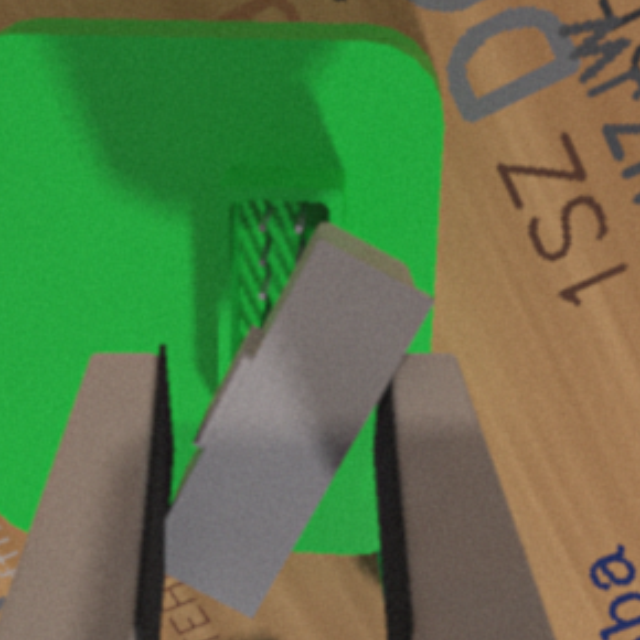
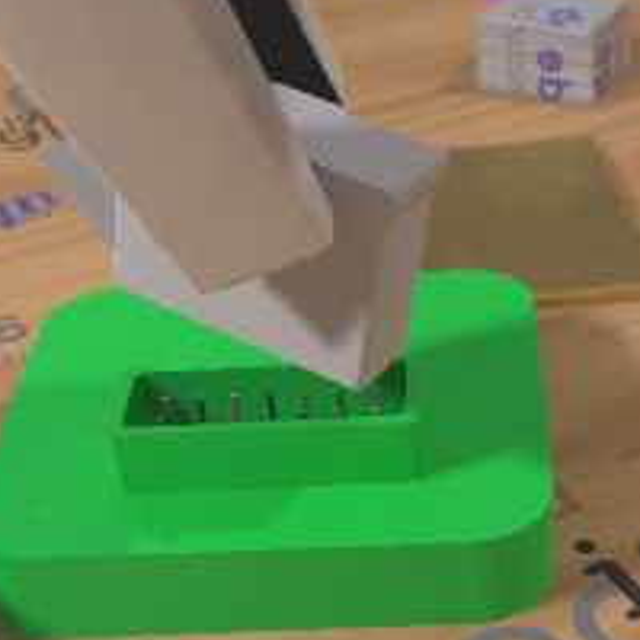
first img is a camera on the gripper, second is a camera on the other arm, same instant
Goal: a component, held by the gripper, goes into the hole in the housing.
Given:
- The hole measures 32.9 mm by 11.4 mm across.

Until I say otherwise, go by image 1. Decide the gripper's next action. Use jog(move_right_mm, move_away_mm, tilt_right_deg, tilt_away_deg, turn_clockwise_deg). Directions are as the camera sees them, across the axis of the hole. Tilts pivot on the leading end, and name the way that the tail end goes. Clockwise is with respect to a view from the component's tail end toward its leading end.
jog(-2.6, 1.3, 0, 12, -27)

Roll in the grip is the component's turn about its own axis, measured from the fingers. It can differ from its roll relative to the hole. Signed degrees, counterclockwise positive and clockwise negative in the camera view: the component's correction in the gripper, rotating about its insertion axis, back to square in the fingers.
28.2°

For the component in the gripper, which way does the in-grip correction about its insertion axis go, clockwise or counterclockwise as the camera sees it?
counterclockwise

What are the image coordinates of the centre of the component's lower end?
(294, 373)

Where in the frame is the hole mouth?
(278, 335)

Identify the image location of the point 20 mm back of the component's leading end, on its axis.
(287, 422)

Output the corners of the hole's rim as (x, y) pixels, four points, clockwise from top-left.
(229, 198), (330, 202), (324, 460), (232, 455)

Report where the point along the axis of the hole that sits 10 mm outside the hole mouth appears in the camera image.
(270, 370)

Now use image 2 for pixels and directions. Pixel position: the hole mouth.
(266, 393)

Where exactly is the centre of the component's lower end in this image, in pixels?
(258, 316)

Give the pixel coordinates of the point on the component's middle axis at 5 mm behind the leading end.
(261, 278)

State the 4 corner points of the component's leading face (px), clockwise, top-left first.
(109, 284), (166, 245), (408, 347), (360, 394)

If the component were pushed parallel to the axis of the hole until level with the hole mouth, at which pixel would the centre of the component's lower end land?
(270, 406)

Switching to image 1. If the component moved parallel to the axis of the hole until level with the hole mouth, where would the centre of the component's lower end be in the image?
(302, 329)

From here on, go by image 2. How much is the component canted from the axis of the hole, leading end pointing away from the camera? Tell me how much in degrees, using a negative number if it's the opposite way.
4.2
